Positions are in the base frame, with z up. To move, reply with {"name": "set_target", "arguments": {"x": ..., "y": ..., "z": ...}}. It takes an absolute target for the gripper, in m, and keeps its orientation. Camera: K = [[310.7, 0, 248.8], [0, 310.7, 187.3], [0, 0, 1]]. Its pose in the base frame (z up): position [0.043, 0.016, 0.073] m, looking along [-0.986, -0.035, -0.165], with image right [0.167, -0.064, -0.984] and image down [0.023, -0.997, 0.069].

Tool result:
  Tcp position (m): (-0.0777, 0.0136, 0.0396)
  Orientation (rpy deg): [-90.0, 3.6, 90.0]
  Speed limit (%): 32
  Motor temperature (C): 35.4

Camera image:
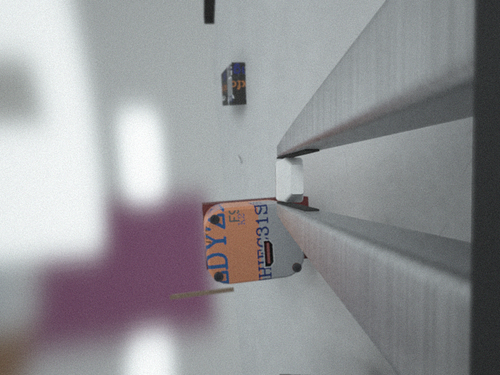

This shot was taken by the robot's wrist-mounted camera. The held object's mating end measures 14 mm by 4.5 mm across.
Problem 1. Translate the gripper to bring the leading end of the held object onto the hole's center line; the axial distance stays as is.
{"name": "set_target", "arguments": {"x": -0.0777, "y": -0.0261, "z": 0.0406}}
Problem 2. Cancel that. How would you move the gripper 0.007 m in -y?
{"name": "set_target", "arguments": {"x": -0.0777, "y": 0.0066, "z": 0.0396}}
